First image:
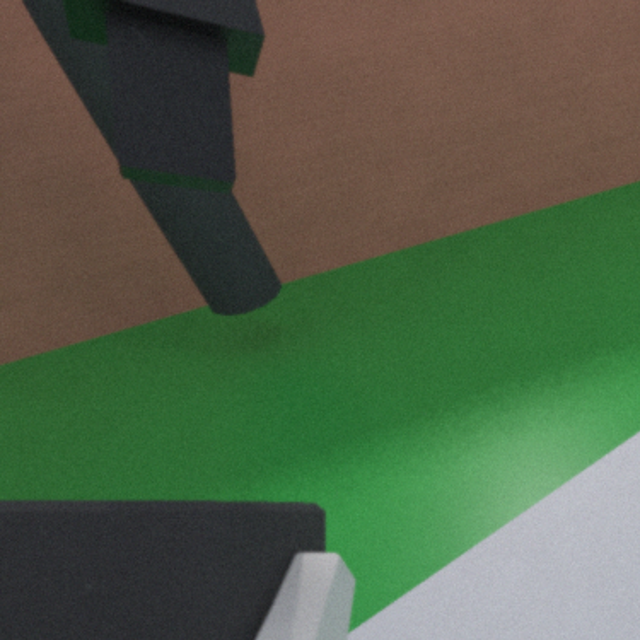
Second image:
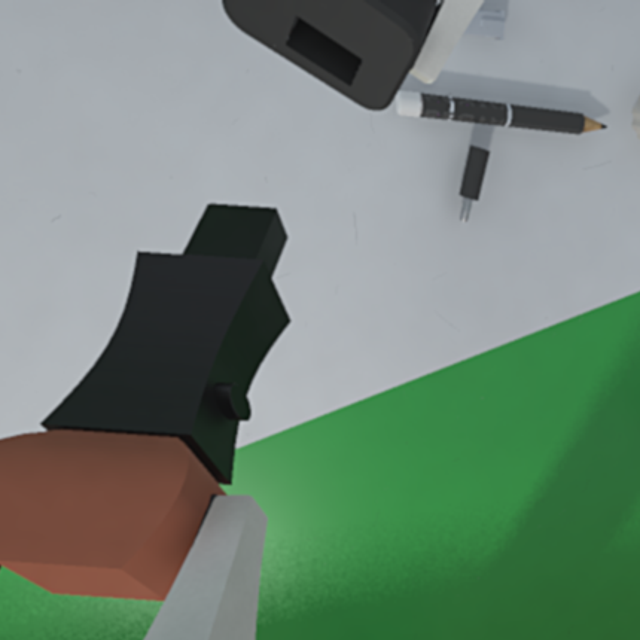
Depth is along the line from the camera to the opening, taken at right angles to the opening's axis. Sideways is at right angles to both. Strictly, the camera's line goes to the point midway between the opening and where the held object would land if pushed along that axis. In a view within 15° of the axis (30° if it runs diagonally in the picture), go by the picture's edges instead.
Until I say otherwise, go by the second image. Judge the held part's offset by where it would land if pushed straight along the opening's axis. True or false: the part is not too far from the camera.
False
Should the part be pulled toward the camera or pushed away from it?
pulled
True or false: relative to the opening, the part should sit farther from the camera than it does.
False
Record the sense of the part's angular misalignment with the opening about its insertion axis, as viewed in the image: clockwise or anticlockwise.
anticlockwise
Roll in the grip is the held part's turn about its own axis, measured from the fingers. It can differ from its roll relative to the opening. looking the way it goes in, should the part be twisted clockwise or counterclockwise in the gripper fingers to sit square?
counterclockwise
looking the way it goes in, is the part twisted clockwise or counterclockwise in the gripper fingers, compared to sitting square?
clockwise
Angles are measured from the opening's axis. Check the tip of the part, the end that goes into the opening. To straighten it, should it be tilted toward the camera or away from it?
Toward the camera
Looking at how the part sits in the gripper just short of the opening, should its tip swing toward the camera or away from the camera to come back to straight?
Its tip should swing 7° toward the camera.
